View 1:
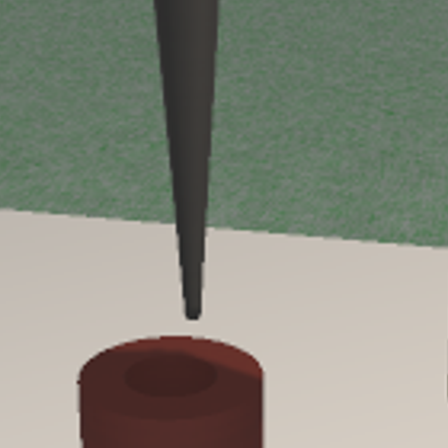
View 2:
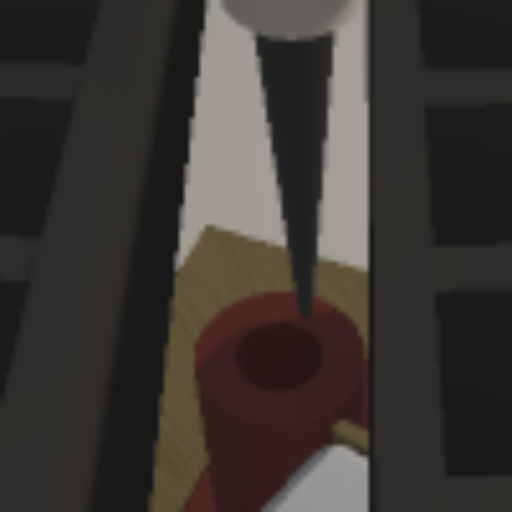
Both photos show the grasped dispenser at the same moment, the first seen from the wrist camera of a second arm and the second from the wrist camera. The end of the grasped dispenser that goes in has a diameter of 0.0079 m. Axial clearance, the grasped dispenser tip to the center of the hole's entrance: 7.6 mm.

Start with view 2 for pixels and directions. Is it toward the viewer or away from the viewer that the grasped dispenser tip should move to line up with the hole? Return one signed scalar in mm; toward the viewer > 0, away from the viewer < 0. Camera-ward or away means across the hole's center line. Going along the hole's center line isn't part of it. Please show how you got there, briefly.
View 2: lower end at [305, 310], hole at [279, 356]
View 1: lower end at [192, 316], hole at [170, 375]
Let g be the gap along the axis, d the offset away from view 2's camera, and s the offset to the right in view 2
s ≈ 3.1 mm
In view 2 it looks 4.9 mm out along the axis: 0.6 g + 0.8 d - 0.01 s = 4.9
In view 1 it looks 5.9 mm out along the axis: 0.89 g + 0.28 d - 0.35 s = 5.9
Solving: g = 7.7 mm, d = 0.4 mm
Answer: 0.4

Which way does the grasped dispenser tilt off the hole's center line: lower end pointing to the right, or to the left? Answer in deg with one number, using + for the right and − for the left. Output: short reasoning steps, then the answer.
Lower end at [305, 310]
30 mm back along its center line: [297, 117]
If it were straight, that would be at [297, 117]
The difference has a component of 0.0 px to the left
At about 10.46 px/mm, that's 0.0 / 10.46 = 0.0 mm
Its rear end leans asin(0.0 / 30) = 0° that way
Answer: 0

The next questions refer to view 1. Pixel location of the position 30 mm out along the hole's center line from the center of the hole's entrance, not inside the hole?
[163, 95]

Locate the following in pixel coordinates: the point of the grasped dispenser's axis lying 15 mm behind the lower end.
[190, 175]

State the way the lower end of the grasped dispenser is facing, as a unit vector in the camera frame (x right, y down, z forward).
[0.02, 0.92, 0.39]

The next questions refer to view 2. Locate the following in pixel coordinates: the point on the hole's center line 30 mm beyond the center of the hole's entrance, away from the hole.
[268, 177]

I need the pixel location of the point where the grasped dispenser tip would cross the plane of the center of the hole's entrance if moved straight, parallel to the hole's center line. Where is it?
[306, 351]

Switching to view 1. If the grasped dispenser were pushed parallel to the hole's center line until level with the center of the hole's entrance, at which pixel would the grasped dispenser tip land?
[194, 383]

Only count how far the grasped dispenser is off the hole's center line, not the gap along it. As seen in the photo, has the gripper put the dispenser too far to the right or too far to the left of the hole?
It has put it too far to the right.

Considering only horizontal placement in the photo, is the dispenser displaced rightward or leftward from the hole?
It's displaced rightward.
